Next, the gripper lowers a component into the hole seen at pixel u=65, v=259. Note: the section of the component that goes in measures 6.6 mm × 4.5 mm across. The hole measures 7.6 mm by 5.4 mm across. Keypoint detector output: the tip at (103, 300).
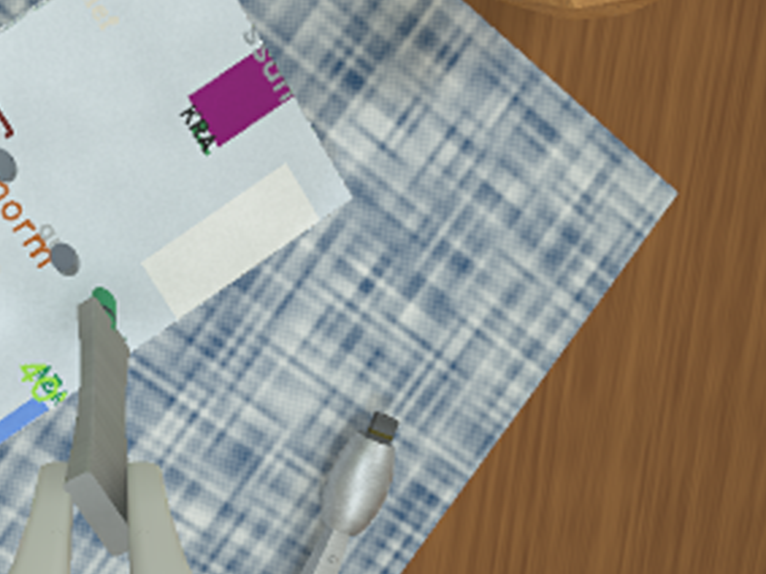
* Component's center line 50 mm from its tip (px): (102, 422)
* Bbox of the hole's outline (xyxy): [50, 242, 80, 276]
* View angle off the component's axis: 23°
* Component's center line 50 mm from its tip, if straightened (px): (167, 370)
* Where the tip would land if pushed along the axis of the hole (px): (103, 299)

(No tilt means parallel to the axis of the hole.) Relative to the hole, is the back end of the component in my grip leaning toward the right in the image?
No

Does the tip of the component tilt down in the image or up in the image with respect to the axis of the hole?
Up

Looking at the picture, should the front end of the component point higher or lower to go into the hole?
lower

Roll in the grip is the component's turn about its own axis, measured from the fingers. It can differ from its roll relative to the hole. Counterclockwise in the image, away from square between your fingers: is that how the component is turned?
Yes

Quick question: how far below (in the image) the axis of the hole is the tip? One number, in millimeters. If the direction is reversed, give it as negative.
8.6

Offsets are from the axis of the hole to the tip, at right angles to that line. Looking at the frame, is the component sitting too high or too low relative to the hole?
Too low
